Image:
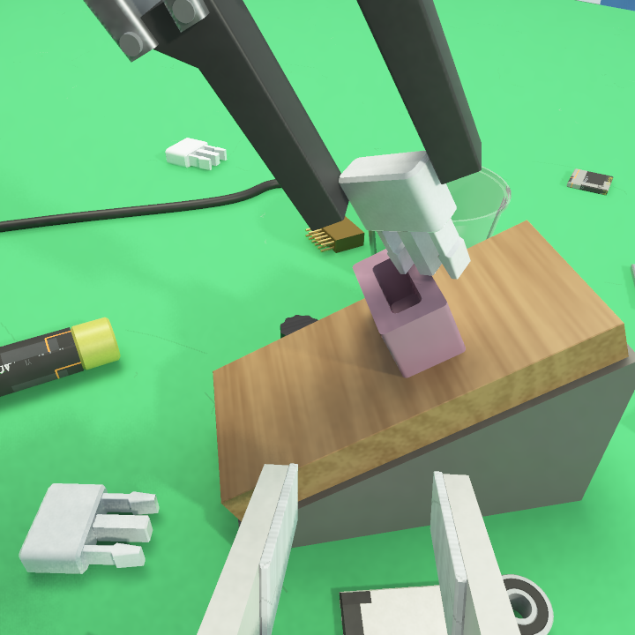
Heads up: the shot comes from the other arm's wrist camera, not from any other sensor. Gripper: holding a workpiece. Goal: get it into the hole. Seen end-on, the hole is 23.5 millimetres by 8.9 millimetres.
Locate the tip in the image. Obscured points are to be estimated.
[434, 267]
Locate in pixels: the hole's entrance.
[395, 283]
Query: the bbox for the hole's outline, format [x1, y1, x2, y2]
[371, 254, 423, 315]
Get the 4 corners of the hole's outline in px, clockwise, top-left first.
[371, 267], [398, 254], [423, 301], [393, 315]
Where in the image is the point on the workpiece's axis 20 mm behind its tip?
[404, 209]
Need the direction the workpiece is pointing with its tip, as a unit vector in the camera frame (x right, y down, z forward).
[0.49, 0.69, 0.54]
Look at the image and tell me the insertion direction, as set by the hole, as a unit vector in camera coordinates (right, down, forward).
[0.41, 0.66, 0.62]
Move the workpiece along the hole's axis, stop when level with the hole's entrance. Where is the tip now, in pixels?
[435, 270]
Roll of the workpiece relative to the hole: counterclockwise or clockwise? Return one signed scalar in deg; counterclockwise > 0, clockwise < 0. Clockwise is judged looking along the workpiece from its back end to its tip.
39.2
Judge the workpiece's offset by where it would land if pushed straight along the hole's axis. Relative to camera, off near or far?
Near
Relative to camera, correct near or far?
Far
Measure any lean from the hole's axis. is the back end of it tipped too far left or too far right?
left
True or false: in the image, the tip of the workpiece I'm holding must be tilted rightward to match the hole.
False
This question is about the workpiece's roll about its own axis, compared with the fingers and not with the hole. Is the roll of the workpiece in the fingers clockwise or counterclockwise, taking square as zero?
clockwise
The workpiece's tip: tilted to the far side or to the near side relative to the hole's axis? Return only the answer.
near side
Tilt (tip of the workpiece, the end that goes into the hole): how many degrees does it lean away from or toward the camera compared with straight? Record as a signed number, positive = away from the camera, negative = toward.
-4.9°
